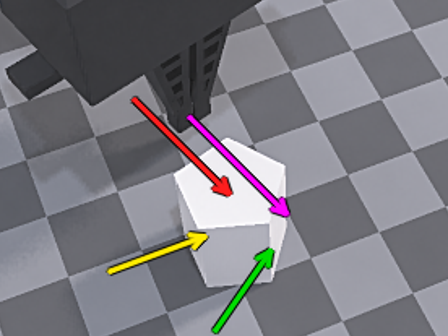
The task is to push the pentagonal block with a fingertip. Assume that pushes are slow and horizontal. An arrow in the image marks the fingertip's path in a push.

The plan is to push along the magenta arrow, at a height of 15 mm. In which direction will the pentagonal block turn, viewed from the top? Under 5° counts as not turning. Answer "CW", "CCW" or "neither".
CW
